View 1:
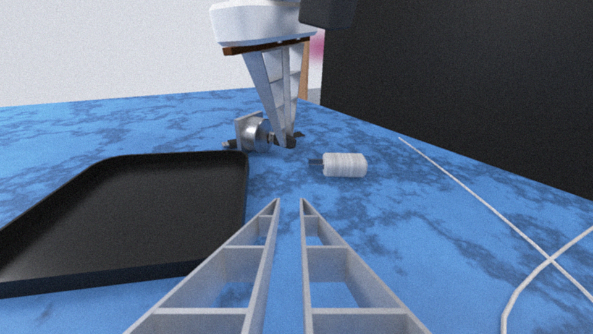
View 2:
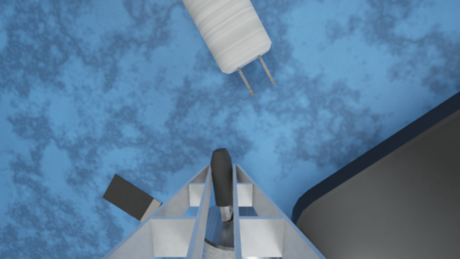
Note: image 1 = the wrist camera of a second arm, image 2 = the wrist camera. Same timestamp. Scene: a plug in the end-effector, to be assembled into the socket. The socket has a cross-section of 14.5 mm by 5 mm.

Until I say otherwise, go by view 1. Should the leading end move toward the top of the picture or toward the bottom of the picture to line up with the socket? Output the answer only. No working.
down

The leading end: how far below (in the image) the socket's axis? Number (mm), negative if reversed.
-3.6

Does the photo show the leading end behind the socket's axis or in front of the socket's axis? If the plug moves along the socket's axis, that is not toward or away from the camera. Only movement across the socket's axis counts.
in front

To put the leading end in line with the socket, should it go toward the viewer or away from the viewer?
away

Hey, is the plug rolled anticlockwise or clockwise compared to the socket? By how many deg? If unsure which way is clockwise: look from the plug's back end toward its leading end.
clockwise, 4 degrees

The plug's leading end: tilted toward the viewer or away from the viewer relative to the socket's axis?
toward

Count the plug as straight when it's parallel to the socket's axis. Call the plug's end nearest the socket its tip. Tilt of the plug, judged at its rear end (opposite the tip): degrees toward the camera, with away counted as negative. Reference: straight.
-8°

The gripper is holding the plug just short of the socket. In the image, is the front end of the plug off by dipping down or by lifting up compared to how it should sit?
up

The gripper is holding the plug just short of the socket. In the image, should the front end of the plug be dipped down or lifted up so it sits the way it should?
down
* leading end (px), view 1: [269, 136]
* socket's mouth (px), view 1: [268, 138]
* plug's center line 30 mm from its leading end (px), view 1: [289, 142]
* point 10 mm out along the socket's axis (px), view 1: [274, 140]
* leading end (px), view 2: [228, 215]
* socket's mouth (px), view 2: [229, 214]
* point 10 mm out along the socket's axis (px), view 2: [228, 199]
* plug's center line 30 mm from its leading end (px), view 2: [221, 165]
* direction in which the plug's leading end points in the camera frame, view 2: [0.13, 0.99, 0.09]
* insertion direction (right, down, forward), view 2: [0.03, 0.98, 0.21]
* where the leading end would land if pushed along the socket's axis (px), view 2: [228, 218]
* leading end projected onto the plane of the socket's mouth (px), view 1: [268, 136]

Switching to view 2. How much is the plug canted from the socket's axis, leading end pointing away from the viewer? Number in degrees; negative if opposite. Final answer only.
-7

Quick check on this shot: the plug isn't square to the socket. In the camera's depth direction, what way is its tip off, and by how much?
Toward the camera, 7°
